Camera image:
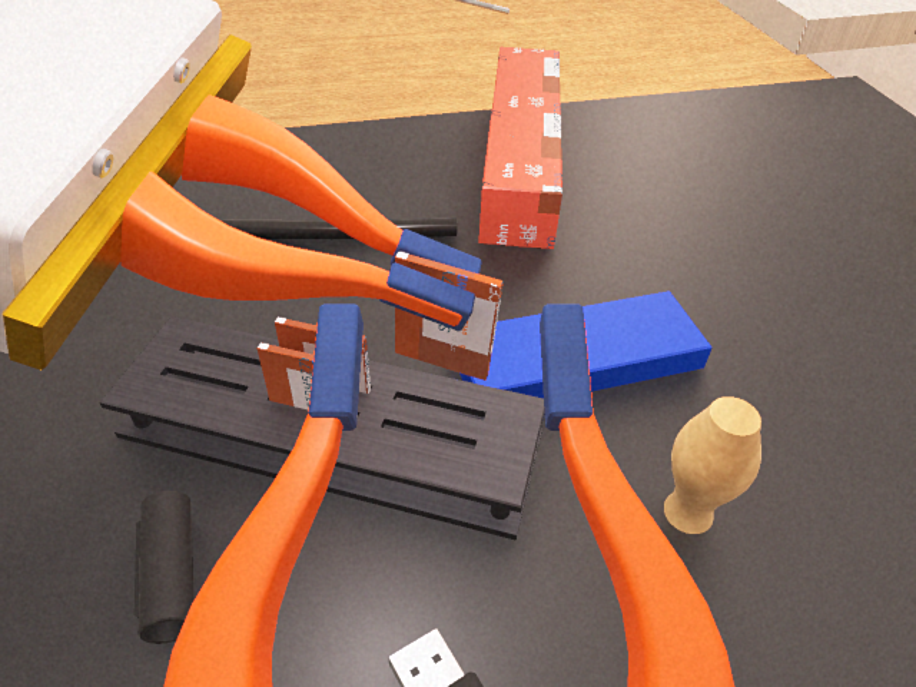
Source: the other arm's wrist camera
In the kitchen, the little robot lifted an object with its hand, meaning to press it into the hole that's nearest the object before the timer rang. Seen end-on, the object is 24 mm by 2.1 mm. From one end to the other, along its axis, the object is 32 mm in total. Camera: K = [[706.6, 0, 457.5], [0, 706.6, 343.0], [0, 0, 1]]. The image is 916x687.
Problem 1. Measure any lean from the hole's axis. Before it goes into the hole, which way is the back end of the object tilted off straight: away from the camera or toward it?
The back end is tilted 3° toward the camera.
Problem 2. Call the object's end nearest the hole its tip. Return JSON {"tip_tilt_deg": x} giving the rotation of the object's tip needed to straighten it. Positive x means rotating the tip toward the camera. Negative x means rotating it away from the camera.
{"tip_tilt_deg": 3}
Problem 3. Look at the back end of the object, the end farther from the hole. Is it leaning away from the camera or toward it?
Toward it
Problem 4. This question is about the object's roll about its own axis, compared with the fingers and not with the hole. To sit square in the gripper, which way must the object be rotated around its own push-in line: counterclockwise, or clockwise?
It must be rotated counterclockwise, by 11 degrees.
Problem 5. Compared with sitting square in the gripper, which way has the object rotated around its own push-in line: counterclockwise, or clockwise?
It has rotated clockwise, by 11 degrees.
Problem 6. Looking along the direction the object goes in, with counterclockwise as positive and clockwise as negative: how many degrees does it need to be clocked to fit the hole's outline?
4°
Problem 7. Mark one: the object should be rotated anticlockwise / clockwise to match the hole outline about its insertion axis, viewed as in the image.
anticlockwise
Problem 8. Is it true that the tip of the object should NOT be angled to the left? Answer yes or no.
yes
